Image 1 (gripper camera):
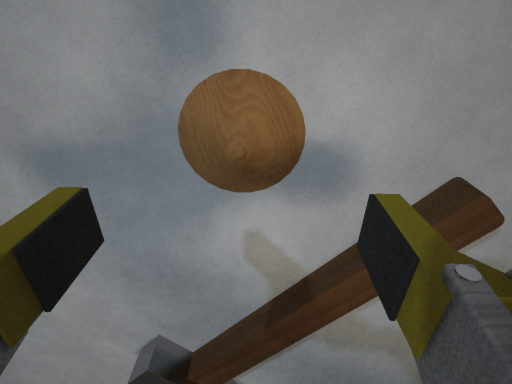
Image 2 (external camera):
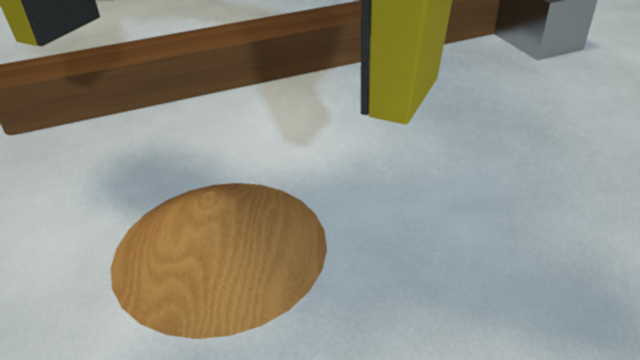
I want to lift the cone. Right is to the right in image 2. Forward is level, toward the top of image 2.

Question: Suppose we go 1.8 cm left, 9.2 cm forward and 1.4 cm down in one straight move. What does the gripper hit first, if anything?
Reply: Nothing
